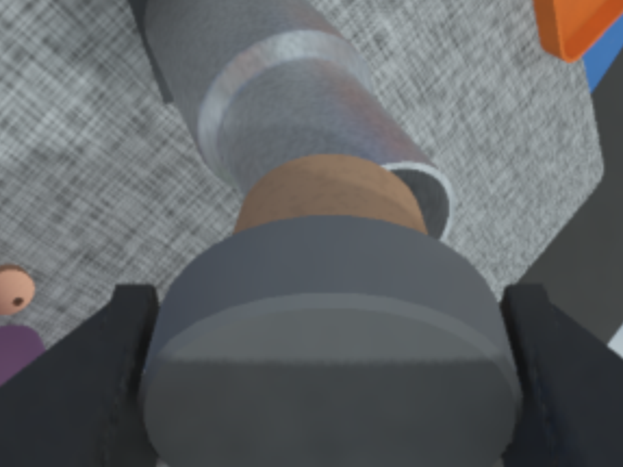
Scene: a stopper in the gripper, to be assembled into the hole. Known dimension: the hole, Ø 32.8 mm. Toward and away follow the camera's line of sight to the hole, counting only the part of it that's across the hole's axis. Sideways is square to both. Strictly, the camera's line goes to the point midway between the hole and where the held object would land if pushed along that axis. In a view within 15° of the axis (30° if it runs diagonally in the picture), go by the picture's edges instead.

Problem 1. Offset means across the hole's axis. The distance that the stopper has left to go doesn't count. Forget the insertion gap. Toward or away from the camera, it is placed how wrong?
Too much toward the camera
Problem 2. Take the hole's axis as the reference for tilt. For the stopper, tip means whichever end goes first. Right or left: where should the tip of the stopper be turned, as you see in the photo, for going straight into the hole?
left
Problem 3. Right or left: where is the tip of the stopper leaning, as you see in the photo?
right
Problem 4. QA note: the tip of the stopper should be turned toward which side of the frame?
Left
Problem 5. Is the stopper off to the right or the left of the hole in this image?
The left
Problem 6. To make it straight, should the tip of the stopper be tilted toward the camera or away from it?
The tip should be tilted 17.4° toward the camera.
